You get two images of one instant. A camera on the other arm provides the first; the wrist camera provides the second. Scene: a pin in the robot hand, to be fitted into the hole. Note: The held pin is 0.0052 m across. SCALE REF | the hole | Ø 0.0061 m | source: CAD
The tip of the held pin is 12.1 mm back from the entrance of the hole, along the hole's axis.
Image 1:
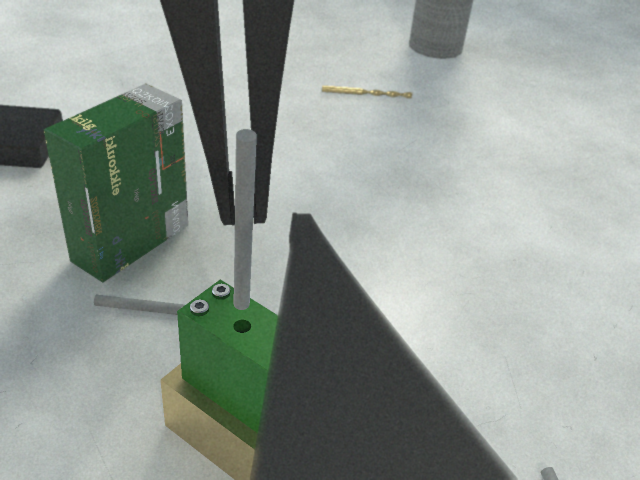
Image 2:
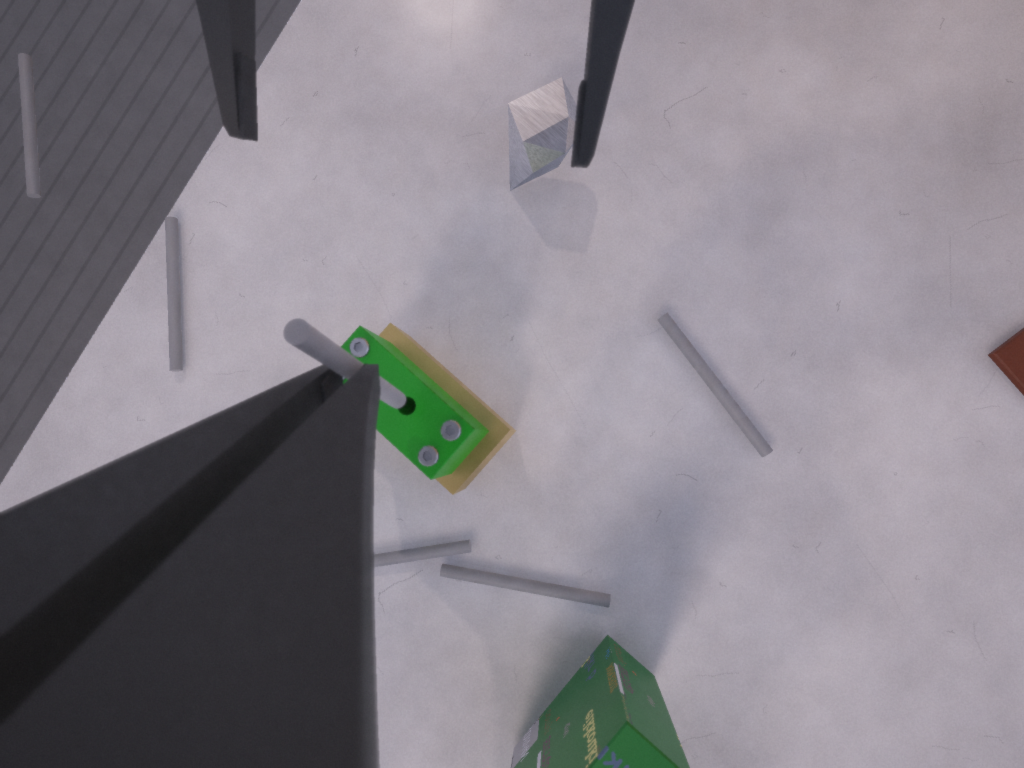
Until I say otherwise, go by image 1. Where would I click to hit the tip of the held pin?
[241, 303]
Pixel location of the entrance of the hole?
[242, 326]
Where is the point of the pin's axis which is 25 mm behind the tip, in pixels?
[243, 252]
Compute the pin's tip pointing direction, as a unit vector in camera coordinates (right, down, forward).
[-0.10, 0.68, 0.72]
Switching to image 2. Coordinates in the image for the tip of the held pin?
[397, 399]
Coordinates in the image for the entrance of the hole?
[406, 405]
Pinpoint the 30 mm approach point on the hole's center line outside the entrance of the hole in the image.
[378, 399]
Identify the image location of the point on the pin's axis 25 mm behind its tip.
[371, 382]
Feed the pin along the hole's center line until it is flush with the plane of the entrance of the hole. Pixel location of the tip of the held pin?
[407, 402]
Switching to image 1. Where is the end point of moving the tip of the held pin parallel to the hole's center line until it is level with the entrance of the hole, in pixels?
[241, 328]
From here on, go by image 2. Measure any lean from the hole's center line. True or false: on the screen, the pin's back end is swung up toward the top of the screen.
True
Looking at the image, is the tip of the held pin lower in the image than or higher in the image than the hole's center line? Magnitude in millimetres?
1.2 mm higher
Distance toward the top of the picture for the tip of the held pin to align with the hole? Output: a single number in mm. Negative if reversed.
-1.2
